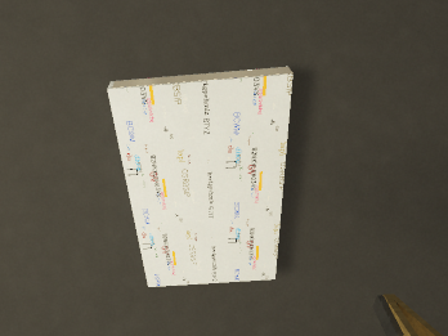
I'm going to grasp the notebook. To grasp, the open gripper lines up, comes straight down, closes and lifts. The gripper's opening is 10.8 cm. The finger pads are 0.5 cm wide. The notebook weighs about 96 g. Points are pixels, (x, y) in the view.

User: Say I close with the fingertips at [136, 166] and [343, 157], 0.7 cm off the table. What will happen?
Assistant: A finger hits the notebook on the way in.
